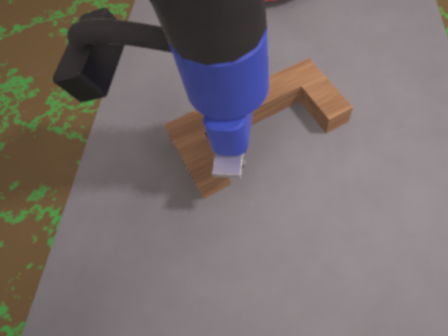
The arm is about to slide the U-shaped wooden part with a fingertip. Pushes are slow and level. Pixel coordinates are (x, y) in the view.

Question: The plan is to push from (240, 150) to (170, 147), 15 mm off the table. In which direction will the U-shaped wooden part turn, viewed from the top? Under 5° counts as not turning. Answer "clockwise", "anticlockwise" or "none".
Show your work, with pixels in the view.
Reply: In the view, it goes mostly left.
The center of mass is at (255, 116).
The push's line passes below the center of mass.
Pushing left, below the center of mass, turns it clockwise.
Answer: clockwise
